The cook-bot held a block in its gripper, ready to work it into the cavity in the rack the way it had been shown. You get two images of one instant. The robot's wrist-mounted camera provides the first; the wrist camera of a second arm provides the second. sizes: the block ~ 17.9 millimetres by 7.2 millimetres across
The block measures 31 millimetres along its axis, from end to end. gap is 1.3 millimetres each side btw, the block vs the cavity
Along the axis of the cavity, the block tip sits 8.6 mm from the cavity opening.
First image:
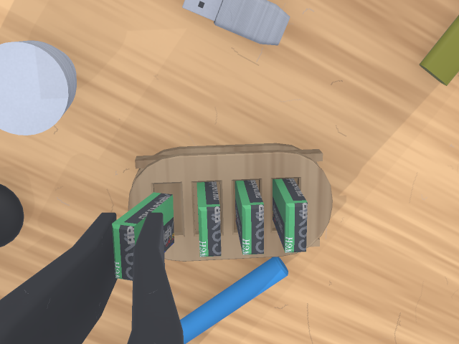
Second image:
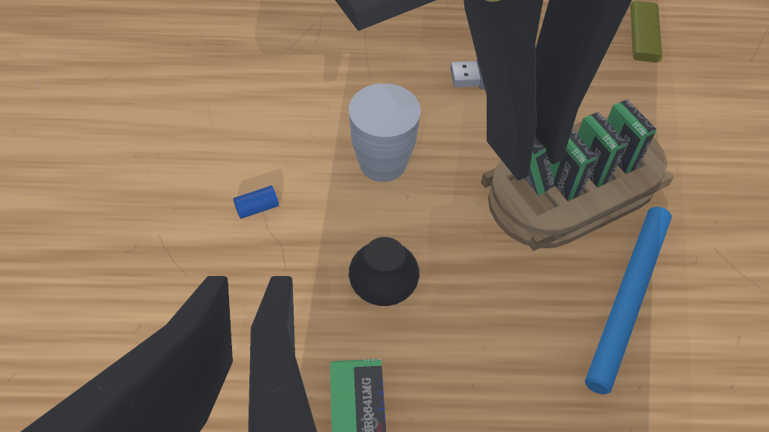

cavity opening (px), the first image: (168, 210)
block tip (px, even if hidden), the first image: (165, 216)
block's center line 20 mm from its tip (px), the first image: (139, 239)
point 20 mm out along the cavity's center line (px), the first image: (166, 233)
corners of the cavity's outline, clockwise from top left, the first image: (153, 184), (180, 183), (182, 235), (156, 237)
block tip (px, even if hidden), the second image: (533, 175)
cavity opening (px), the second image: (533, 190)
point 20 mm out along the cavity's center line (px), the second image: (543, 158)
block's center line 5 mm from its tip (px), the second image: (532, 169)
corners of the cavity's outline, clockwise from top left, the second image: (508, 176), (528, 167), (558, 204), (537, 214)
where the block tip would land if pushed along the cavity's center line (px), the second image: (529, 189)
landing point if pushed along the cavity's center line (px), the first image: (166, 207)
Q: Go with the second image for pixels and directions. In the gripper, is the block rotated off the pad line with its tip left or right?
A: right
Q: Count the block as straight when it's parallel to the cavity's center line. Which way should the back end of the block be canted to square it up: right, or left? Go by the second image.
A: It should be canted right.
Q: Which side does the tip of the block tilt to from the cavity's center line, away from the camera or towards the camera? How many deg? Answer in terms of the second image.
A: 15° away
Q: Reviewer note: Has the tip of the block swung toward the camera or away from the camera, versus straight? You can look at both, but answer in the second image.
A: The tip has swung 15° away from the camera.
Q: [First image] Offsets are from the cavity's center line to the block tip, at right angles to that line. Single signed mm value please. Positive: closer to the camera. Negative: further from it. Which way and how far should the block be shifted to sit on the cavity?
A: -1.1
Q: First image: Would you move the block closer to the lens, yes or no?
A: No
